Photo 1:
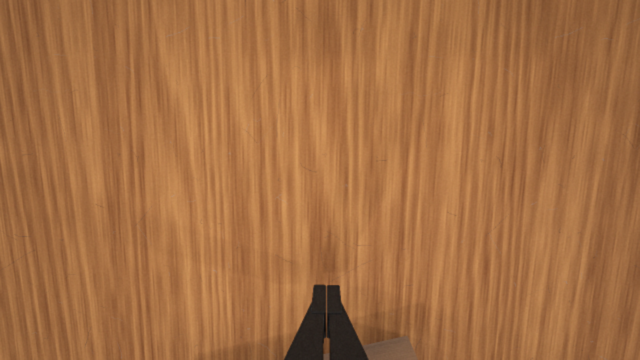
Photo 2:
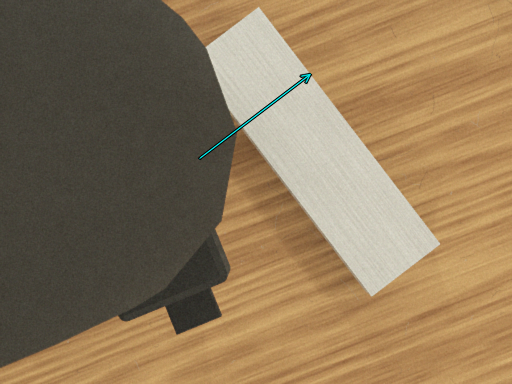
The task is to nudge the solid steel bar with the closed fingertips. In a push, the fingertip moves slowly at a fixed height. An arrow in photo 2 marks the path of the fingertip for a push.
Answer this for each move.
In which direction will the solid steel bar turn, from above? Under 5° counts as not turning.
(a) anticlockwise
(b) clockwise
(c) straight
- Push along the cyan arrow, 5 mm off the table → b
